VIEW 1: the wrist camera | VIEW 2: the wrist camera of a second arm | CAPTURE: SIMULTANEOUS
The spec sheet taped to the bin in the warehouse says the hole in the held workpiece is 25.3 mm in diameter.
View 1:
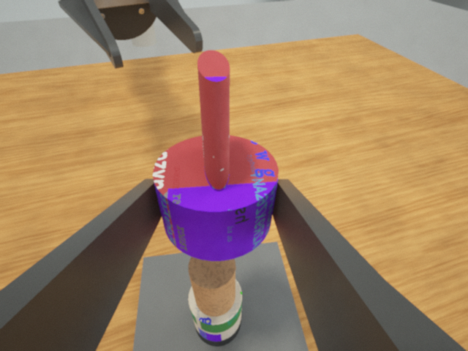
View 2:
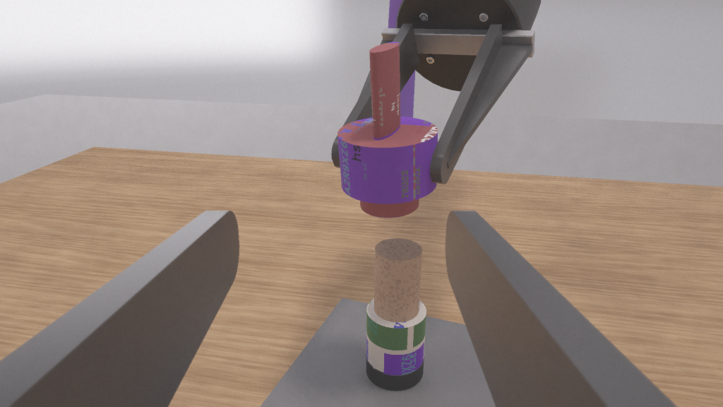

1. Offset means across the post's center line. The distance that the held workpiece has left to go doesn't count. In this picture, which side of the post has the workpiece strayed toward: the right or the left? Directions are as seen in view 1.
It has strayed toward the right.

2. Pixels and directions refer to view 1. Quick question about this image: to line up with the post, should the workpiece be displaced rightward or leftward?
It should be displaced leftward.

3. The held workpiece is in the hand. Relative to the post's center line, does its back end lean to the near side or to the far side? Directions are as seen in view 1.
Far side

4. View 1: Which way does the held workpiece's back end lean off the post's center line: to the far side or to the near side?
Far side

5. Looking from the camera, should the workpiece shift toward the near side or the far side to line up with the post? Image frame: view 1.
Near side

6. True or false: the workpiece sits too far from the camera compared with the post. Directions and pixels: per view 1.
True

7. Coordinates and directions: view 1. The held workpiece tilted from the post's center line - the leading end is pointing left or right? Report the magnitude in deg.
1° left

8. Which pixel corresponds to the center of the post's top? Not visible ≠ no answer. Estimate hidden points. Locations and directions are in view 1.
(211, 265)

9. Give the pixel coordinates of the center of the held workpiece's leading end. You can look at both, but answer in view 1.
(218, 231)

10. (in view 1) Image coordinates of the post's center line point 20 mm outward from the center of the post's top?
(209, 243)

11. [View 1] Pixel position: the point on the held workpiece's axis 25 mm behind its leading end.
(217, 189)

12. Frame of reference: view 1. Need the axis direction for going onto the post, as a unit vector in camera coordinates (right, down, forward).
[0.00, 0.72, 0.69]

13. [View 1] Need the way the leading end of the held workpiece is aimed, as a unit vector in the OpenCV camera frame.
[-0.02, 0.77, 0.63]

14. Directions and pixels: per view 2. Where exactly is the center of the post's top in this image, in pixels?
(398, 248)

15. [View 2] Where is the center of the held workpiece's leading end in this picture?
(389, 204)

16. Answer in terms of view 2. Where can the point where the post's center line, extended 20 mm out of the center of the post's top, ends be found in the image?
(399, 211)

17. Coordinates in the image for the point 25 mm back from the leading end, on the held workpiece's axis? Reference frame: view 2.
(388, 154)

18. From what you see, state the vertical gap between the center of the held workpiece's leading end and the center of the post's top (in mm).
24.2

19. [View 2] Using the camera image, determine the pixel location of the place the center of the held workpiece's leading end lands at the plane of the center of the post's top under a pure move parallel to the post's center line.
(388, 249)

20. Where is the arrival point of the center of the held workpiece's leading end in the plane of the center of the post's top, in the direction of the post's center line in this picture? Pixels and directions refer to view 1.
(220, 259)

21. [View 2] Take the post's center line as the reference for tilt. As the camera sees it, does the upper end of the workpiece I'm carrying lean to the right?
No

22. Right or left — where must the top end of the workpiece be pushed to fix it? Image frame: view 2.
It must be pushed to the right.
